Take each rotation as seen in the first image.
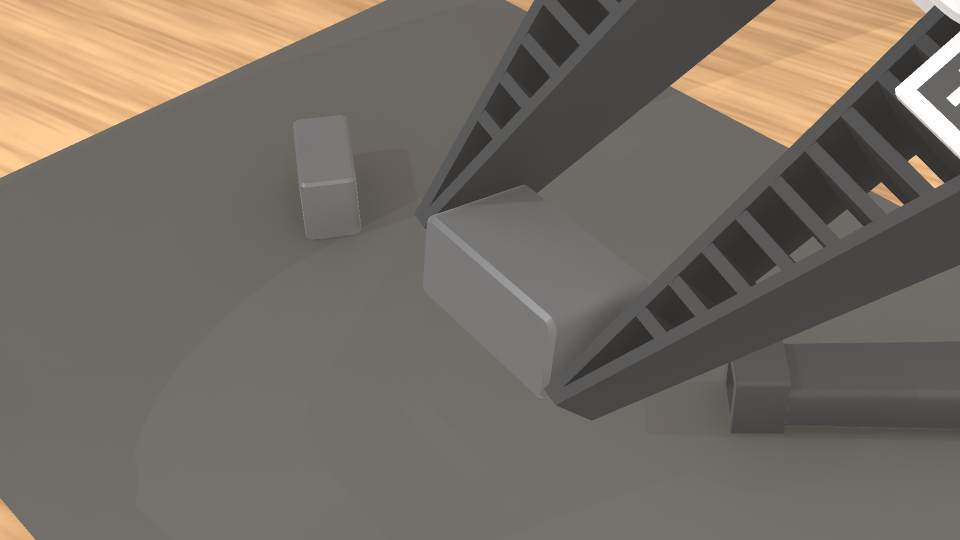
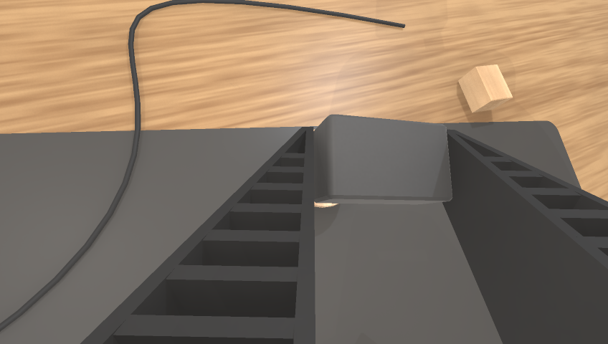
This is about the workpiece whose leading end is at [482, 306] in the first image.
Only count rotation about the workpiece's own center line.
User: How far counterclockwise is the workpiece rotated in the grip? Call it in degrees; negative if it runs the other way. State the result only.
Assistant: 15
